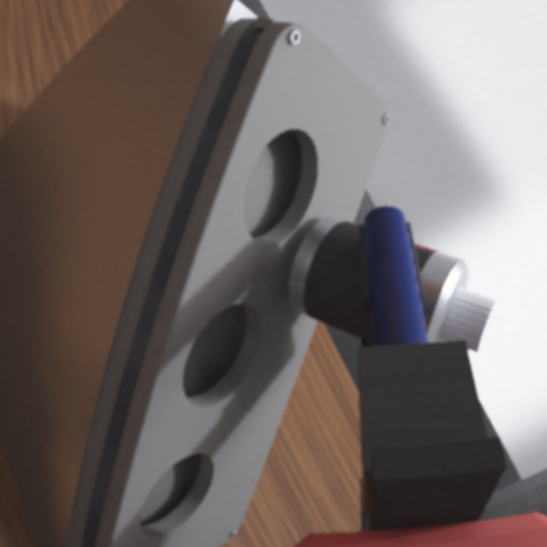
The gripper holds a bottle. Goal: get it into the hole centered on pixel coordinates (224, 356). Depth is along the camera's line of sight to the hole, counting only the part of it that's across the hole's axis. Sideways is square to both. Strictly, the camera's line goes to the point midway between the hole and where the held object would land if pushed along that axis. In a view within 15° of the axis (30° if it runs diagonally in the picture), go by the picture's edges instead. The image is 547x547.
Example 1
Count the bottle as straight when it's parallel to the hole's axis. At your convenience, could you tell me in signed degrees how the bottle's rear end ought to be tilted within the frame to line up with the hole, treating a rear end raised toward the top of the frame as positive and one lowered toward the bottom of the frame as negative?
-2°
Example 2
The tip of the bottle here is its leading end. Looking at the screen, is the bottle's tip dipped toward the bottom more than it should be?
Yes
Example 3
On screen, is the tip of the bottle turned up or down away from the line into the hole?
down
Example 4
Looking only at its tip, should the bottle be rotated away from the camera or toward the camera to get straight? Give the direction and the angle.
Away from the camera, 2°
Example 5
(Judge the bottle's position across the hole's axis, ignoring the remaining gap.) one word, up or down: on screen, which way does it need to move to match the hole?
down
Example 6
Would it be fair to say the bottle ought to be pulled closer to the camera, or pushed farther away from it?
pulled
